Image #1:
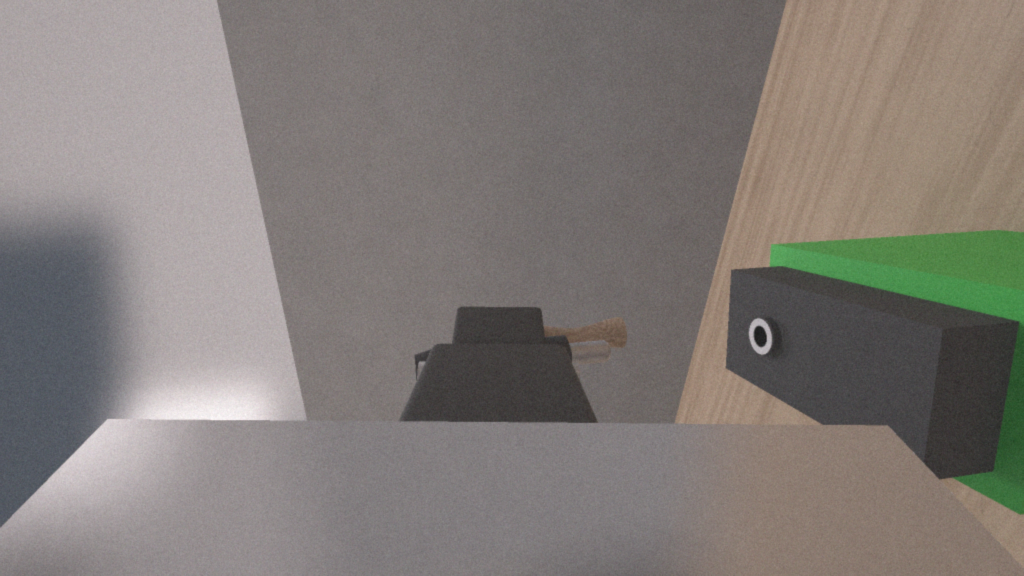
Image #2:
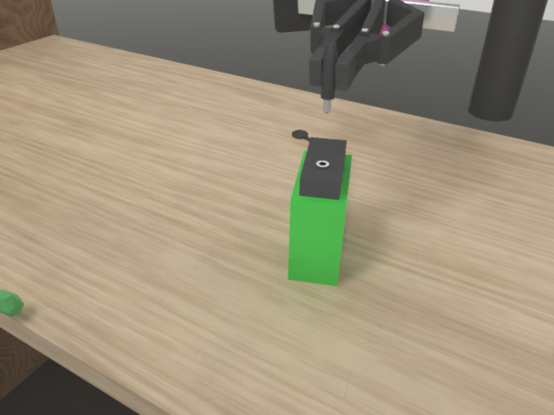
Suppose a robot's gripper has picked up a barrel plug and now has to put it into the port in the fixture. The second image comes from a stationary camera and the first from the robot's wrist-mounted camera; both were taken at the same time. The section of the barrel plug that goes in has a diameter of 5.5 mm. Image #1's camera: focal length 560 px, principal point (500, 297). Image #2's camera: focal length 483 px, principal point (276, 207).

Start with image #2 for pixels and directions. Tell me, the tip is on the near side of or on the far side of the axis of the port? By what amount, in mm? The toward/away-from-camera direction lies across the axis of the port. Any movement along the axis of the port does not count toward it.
0.1 mm to the near side
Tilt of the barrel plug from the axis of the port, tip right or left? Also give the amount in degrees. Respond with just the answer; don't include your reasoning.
0°
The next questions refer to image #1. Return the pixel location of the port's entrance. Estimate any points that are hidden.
(760, 336)
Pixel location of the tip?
(608, 350)
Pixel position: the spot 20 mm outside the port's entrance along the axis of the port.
(689, 343)
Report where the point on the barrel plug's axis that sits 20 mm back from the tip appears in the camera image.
(530, 357)
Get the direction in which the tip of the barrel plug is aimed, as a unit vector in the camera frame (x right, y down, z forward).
[0.98, -0.07, 0.16]
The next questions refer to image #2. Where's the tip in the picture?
(326, 112)
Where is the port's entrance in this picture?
(322, 163)
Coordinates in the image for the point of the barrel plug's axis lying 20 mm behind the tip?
(328, 84)
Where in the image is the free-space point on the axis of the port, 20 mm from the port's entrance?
(324, 140)
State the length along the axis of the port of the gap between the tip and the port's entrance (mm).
42.1
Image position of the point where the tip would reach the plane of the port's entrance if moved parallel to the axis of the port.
(322, 163)
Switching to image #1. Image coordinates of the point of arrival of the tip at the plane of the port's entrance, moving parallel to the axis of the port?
(760, 336)
